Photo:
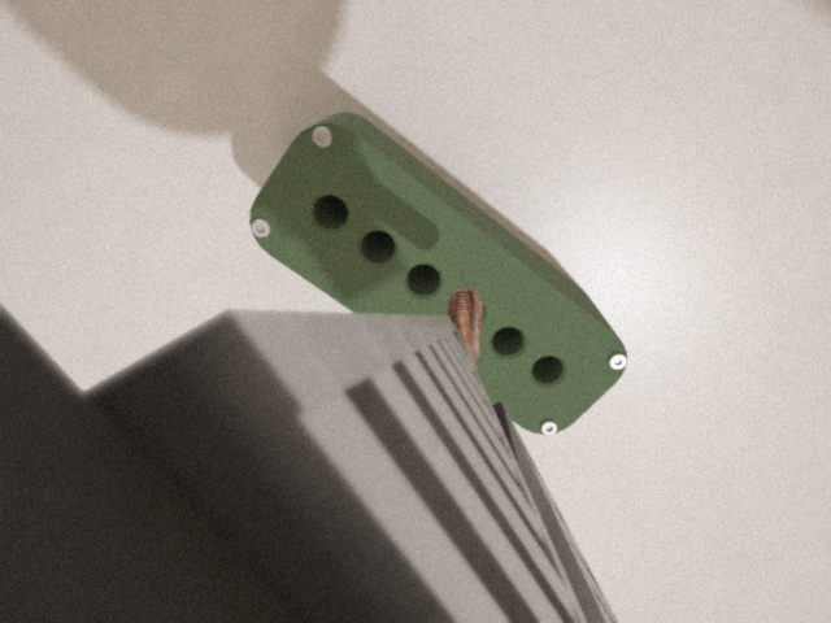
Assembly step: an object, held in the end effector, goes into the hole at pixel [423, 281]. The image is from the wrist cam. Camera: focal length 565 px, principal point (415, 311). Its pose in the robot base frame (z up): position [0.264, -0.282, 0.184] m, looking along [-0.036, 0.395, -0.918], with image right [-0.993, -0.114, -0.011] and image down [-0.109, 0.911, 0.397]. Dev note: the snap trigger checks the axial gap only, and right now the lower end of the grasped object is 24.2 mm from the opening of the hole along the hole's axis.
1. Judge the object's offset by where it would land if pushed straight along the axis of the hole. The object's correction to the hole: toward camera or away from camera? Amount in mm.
Away from camera, 2.5 mm.
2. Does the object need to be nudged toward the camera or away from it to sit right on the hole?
Away from it
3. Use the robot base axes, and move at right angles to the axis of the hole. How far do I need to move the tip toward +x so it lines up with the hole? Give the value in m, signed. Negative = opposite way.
0.0093
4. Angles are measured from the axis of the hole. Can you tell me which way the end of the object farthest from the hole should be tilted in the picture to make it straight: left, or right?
Right
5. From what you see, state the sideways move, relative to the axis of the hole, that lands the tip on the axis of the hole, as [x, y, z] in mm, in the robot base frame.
[9.3, 4.6, 0.0]
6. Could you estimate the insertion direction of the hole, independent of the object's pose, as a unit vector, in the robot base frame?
[0.00, 0.00, -1.00]
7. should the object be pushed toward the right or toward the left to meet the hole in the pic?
toward the left
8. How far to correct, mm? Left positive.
10.0 mm
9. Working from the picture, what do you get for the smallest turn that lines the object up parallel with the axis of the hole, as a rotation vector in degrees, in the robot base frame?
[0, -7, 0]
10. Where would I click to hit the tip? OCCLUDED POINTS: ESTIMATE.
(465, 303)
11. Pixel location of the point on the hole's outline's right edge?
(440, 279)
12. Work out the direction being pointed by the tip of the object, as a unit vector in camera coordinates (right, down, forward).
[0.13, -0.39, 0.91]
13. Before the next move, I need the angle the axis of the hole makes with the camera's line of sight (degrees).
20
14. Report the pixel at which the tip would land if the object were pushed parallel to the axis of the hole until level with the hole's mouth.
(459, 269)
